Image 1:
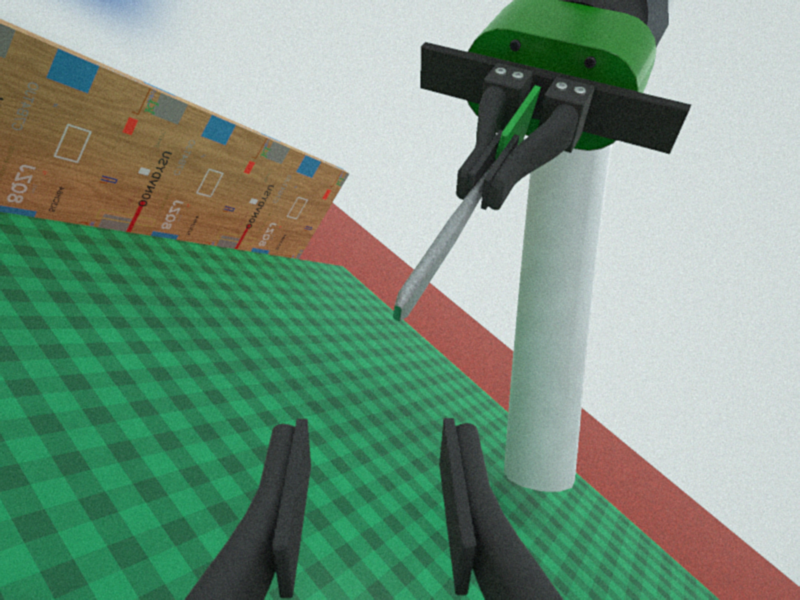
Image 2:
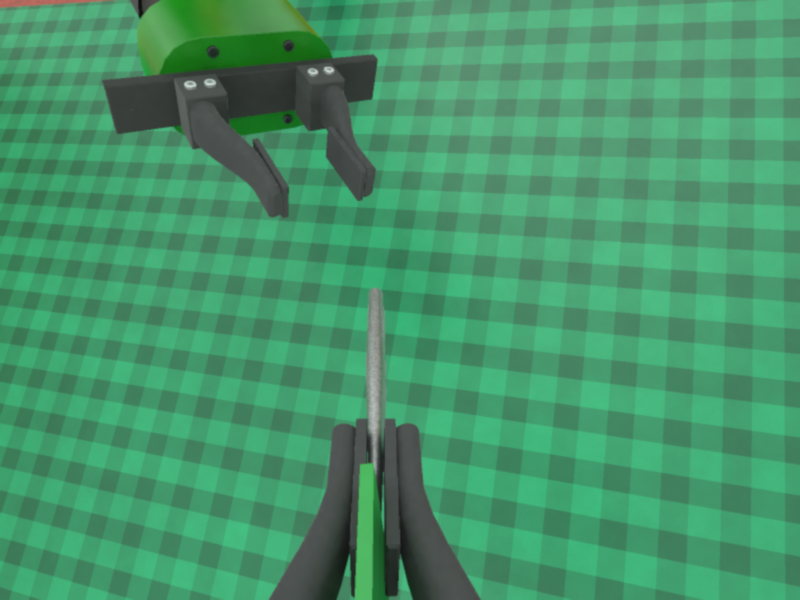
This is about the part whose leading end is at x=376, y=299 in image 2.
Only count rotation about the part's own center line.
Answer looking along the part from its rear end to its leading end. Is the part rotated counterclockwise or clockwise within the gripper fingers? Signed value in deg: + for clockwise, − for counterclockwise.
-6
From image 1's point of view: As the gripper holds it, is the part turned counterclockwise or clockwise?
clockwise
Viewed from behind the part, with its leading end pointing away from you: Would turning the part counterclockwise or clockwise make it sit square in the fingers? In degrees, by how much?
clockwise, 6 degrees
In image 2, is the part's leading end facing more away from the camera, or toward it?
away
